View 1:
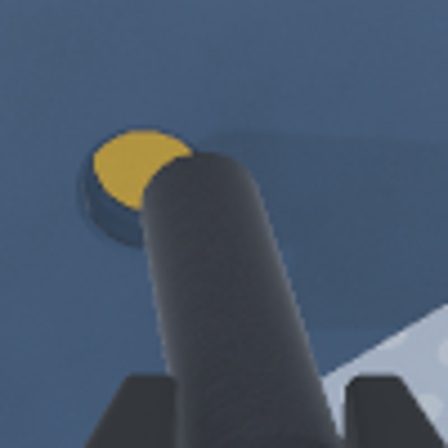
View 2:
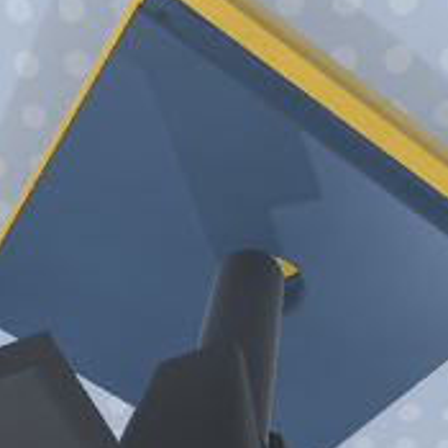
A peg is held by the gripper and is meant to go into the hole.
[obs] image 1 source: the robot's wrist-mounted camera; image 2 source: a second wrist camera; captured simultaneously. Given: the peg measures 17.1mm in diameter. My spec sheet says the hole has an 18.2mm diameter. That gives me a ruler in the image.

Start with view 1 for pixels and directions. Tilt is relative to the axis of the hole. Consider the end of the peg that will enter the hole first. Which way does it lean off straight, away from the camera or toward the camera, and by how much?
Toward the camera, 5.7°

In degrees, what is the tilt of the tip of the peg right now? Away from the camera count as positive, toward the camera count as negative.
-5.7°

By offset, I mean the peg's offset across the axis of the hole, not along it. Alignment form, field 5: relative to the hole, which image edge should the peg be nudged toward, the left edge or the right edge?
Left edge

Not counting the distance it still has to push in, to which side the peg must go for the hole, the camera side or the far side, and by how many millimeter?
To the far side, 2 mm.

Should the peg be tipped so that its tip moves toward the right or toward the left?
Its tip should move toward the right.

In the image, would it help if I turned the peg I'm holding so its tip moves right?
Yes
